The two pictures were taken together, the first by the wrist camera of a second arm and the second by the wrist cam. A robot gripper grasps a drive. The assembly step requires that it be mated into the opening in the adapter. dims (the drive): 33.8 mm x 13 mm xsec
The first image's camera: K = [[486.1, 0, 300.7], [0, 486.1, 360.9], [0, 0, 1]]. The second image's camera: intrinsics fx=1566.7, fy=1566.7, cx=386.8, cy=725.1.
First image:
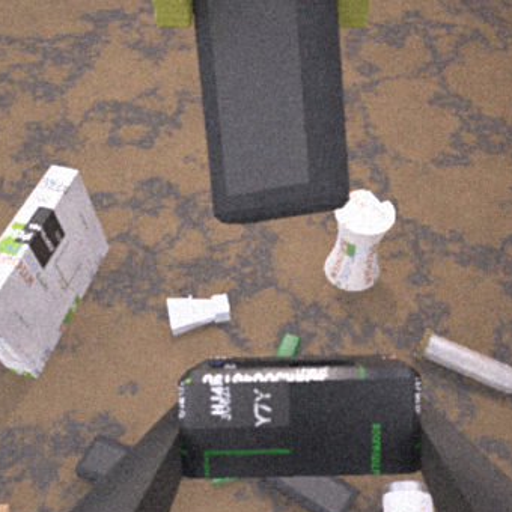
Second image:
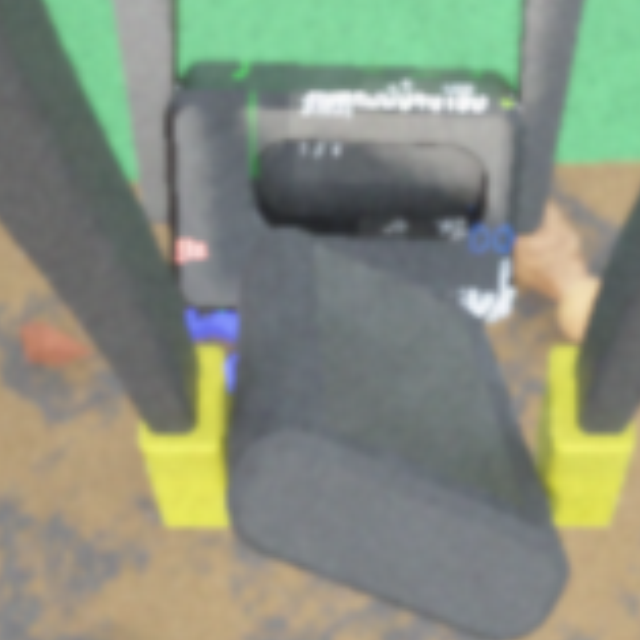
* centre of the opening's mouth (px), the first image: [282, 363]
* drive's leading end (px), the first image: [280, 215]
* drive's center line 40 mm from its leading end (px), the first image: [265, 35]
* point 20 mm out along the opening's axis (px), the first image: [280, 277]
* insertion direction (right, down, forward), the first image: [0.02, 0.99, 0.11]
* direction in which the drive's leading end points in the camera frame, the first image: [0.08, 0.99, 0.14]
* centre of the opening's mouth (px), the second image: [369, 192]
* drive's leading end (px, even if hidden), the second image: [364, 310]
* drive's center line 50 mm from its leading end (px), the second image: [387, 458]
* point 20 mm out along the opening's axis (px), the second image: [368, 233]
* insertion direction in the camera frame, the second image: [0.00, -0.56, 0.83]
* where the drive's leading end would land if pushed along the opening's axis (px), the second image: [367, 231]
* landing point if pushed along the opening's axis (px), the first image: [284, 360]

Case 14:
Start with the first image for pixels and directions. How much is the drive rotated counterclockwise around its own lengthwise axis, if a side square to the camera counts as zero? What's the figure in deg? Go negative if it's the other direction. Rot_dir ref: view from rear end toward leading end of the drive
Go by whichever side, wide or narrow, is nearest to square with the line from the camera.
-24

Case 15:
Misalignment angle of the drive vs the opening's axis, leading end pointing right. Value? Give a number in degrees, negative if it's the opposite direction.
4

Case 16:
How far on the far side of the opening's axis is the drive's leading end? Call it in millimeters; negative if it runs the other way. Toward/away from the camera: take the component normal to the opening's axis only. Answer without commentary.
5.7

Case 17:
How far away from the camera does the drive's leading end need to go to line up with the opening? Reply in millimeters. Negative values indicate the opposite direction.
-5.7

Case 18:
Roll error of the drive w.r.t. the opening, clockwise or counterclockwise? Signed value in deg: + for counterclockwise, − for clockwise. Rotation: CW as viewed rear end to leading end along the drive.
-23

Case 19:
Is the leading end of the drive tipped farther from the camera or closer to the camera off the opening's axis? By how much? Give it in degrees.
farther, 2°

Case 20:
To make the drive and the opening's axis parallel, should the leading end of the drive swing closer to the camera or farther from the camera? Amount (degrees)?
closer, 2°

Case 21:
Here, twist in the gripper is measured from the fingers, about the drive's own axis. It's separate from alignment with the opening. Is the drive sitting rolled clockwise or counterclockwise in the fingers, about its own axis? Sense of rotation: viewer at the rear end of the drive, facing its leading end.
clockwise
